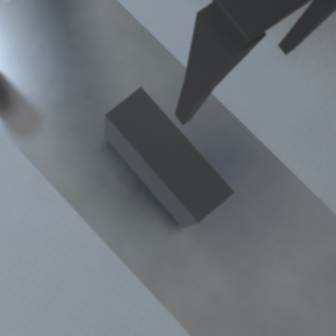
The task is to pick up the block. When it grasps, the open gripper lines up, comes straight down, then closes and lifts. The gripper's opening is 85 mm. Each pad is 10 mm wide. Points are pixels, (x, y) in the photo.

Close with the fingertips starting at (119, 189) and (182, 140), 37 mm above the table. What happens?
It's held firmly, and lifts cleanly.
